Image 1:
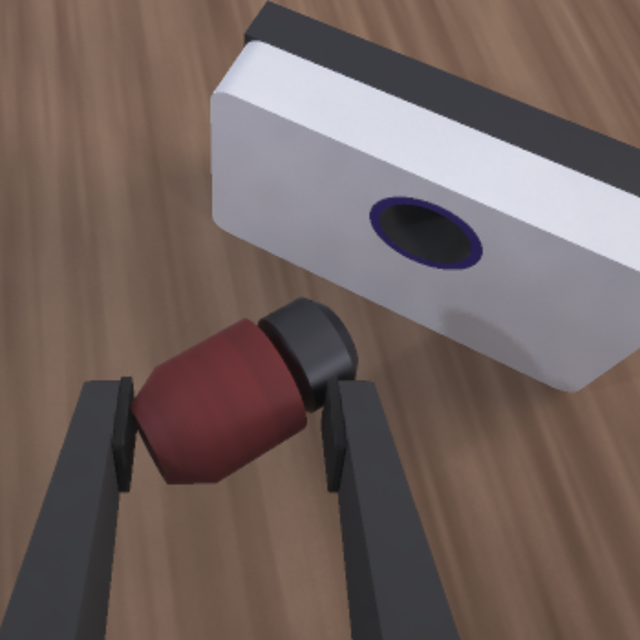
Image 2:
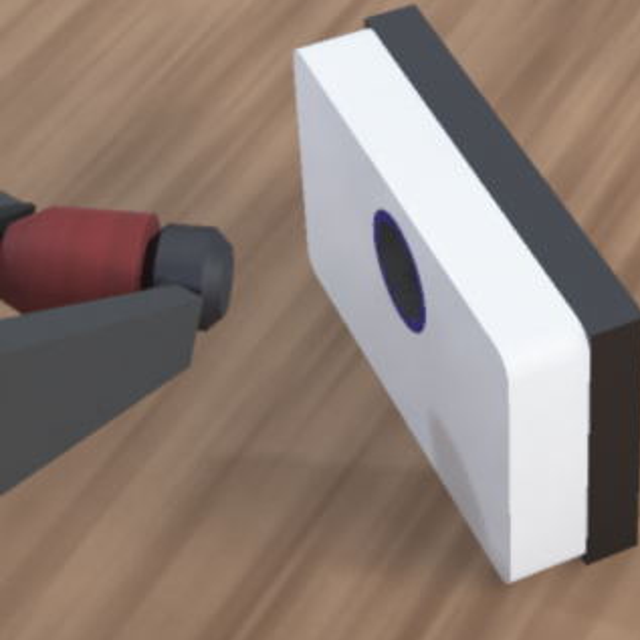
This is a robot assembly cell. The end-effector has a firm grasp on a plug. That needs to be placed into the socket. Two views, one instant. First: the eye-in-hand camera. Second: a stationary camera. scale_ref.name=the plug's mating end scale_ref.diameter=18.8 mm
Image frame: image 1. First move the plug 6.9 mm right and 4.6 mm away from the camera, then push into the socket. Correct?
Not yet. Swing the plug's tail end 31 deg right and 2 deg away from the camera, pivoting on its tip. Then make that move, and push it straight in.
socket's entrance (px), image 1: (424, 234)
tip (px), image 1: (336, 335)
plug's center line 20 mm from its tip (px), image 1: (243, 390)
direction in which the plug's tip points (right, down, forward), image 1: [0.85, -0.42, 0.30]
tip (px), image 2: (226, 280)
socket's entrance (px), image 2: (399, 271)
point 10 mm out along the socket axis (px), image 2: (348, 288)
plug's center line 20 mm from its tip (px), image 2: (114, 271)
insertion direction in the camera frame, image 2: [0.87, -0.27, 0.41]
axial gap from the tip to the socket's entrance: 30.1 mm
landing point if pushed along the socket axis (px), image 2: (383, 229)
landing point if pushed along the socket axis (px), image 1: (397, 209)
